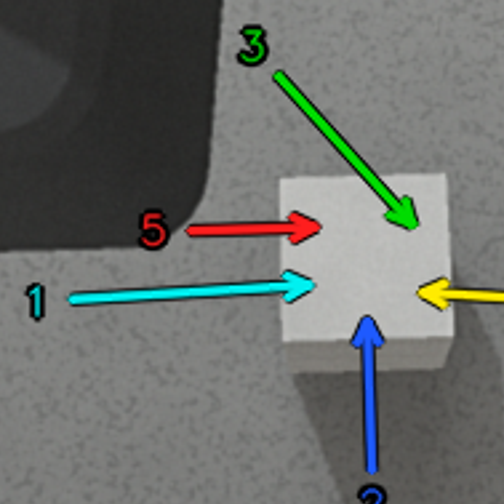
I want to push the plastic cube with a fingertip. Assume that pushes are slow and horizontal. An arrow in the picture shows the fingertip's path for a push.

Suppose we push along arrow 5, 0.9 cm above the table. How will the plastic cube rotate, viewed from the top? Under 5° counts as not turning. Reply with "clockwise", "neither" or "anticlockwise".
clockwise
